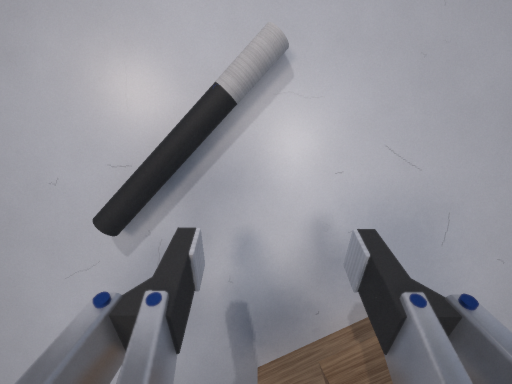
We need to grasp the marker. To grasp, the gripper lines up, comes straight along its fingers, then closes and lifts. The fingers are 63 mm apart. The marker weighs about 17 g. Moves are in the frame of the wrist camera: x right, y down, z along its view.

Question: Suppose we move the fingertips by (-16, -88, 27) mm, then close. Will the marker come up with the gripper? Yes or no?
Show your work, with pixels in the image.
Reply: Open fingertips: (183, 72) and (300, 73)
Their height above the table: 6 mm
Way in: clear.
The fingers overlap it by 16 mm from their tips.
Width at the pads: 41 mm
Once gripped, the pads press on it head-on.
Weight: about 17 g
Center of mass: (189, 134)
The pads can hold that.
Answer: Yes

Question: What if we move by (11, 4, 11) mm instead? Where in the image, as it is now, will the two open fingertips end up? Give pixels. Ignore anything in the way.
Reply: (231, 250) and (362, 251)

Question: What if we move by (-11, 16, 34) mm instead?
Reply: (196, 261) and (307, 262)

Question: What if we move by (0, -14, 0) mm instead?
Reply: (202, 215) and (346, 216)

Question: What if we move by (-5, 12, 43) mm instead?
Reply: (210, 252) and (314, 252)
